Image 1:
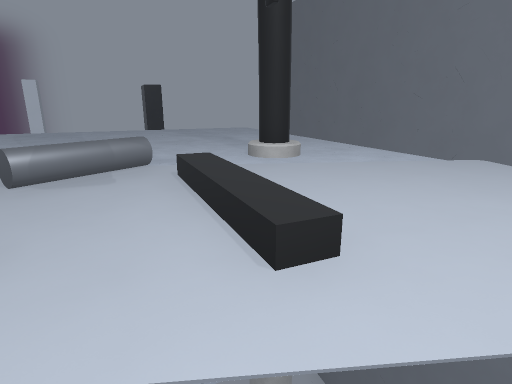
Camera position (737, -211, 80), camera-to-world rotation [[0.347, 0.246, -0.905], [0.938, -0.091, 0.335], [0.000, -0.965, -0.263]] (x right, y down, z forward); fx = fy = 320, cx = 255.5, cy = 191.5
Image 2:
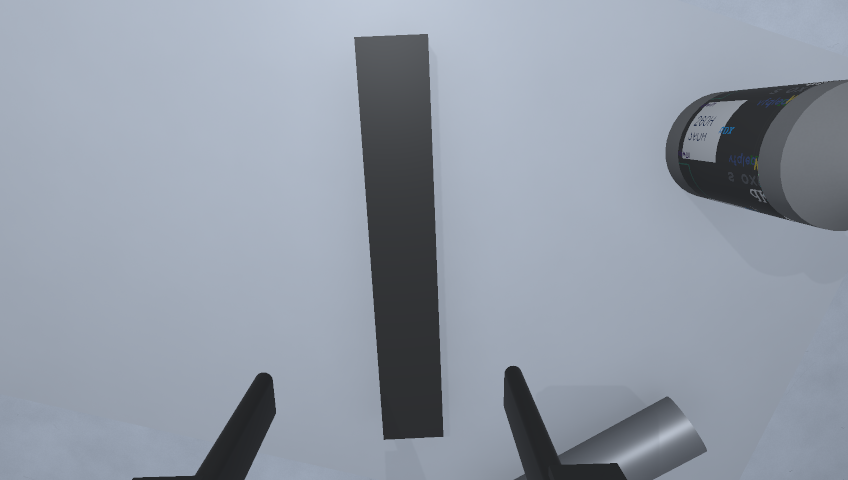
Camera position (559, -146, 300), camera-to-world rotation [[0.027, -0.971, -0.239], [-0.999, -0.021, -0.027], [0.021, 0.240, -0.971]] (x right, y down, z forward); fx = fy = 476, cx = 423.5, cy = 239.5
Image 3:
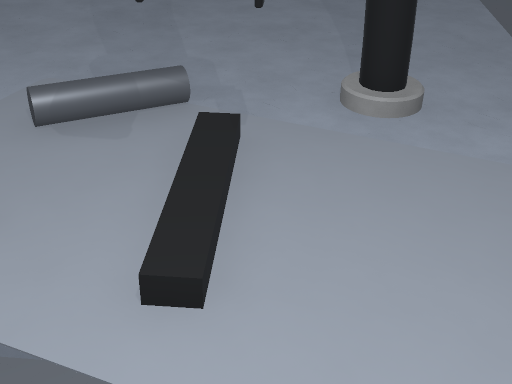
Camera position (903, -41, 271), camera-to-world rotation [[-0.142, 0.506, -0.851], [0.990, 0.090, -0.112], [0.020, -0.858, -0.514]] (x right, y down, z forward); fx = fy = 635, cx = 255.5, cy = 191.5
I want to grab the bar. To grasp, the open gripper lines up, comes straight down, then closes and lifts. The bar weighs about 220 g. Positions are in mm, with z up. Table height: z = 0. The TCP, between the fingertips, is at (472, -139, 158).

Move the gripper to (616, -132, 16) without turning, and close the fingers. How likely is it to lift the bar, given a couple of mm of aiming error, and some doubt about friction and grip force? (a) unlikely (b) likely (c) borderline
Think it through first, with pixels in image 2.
Open fingertips: (321, 15) and (459, 13)
Their height above the table: 16 mm
Way in: clear.
Between the pads: nothing. They close 3 mm to the side of it.
Answer: a

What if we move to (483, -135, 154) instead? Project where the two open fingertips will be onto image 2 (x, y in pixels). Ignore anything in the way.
(263, 357) and (490, 351)

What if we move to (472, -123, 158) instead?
(225, 393) and (454, 387)
